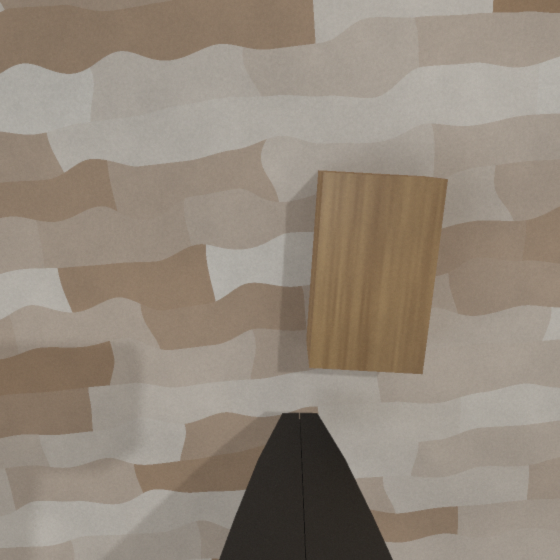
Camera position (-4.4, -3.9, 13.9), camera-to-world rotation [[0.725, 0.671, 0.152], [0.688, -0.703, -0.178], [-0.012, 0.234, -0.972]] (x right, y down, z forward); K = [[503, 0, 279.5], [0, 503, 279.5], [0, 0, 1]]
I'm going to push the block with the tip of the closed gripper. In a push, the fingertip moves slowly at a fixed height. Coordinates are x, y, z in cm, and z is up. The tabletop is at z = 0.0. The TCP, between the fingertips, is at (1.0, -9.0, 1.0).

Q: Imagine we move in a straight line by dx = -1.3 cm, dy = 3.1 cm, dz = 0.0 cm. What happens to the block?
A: It slides along with almost no turn.

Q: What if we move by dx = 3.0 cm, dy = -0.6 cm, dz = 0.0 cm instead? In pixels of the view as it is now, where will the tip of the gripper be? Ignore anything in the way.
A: (358, 504)

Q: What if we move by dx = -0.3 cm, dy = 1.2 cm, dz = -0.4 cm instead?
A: (322, 388)

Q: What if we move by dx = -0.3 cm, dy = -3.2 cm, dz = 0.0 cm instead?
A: (218, 493)

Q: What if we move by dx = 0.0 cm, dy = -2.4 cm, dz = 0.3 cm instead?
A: (241, 488)
